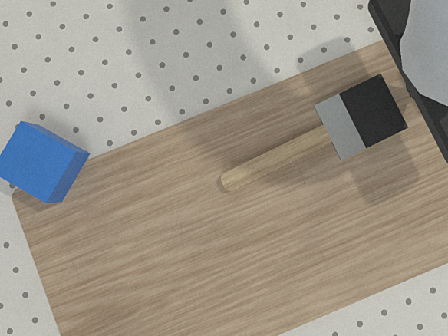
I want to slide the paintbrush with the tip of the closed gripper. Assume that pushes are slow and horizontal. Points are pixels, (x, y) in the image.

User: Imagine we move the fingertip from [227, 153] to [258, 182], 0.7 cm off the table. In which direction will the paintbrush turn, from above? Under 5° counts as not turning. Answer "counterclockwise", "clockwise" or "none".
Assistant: counterclockwise
